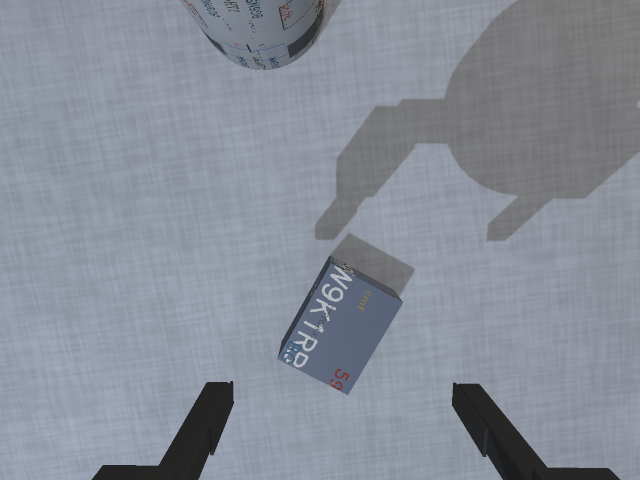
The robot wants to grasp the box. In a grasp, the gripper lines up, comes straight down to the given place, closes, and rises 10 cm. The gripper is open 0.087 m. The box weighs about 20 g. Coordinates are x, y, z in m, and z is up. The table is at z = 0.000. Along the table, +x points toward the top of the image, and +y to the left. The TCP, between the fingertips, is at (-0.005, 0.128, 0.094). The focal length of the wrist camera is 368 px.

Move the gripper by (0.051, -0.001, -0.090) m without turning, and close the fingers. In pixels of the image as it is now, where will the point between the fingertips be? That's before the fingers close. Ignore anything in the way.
(336, 236)

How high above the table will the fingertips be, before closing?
0.005 m

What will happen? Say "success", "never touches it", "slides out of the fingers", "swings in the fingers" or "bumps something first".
never touches it

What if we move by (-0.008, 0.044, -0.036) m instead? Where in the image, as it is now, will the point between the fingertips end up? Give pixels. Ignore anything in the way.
(249, 368)

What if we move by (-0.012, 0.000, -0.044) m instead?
(337, 367)

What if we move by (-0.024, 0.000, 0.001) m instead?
(342, 448)
